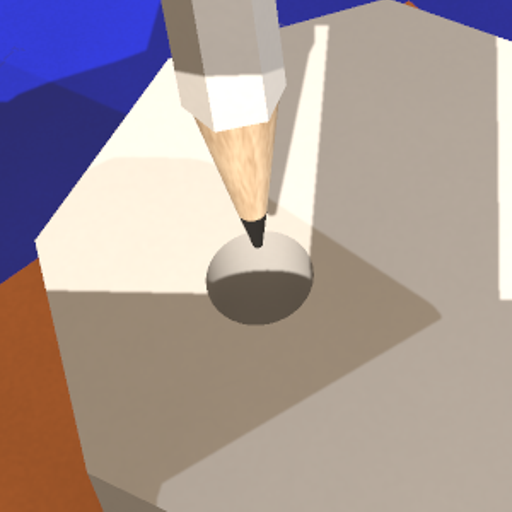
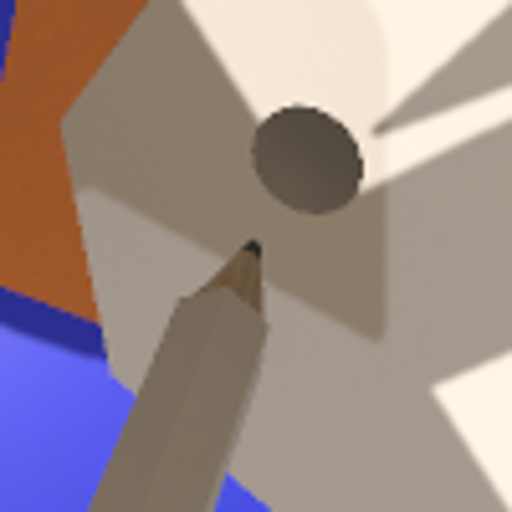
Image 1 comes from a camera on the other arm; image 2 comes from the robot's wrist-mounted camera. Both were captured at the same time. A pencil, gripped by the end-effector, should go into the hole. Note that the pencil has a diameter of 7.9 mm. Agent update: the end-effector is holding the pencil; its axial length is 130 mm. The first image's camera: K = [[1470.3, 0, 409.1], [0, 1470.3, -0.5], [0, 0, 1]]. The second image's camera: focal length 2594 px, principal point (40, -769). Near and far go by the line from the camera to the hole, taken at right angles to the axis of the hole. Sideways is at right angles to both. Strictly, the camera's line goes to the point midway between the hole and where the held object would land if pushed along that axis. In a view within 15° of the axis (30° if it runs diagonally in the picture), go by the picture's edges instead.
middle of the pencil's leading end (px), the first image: (257, 244)

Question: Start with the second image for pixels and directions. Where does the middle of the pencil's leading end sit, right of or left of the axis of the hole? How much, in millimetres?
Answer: left, 0.6 mm
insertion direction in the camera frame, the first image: [0.01, 0.66, 0.75]
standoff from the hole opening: 10.0 mm
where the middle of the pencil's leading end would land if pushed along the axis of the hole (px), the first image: (267, 305)

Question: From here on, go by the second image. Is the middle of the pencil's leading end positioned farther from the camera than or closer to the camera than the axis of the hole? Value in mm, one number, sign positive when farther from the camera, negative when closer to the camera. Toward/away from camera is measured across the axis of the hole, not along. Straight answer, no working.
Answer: 2.9
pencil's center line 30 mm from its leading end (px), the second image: (186, 422)
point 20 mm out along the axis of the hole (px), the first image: (237, 145)
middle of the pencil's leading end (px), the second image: (254, 244)
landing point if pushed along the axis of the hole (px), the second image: (286, 183)
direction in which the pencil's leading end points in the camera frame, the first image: [0.04, 0.77, 0.64]
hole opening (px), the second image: (307, 160)

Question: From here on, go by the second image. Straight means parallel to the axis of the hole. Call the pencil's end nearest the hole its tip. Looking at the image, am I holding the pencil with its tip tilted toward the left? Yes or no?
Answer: Yes

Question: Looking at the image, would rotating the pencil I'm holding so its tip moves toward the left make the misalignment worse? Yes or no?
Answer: Yes
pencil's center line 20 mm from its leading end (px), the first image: (229, 64)
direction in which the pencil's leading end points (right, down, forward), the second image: [0.24, -0.03, 0.97]

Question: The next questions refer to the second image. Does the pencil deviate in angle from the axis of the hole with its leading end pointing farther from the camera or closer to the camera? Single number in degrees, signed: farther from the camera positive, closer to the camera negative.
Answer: 9

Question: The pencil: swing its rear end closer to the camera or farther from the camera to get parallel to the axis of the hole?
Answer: farther
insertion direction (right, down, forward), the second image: [0.34, -0.15, 0.93]
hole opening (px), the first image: (259, 276)

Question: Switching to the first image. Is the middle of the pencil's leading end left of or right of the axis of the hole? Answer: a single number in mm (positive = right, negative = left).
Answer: 0.3

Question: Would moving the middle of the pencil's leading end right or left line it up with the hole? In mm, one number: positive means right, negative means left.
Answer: -0.3
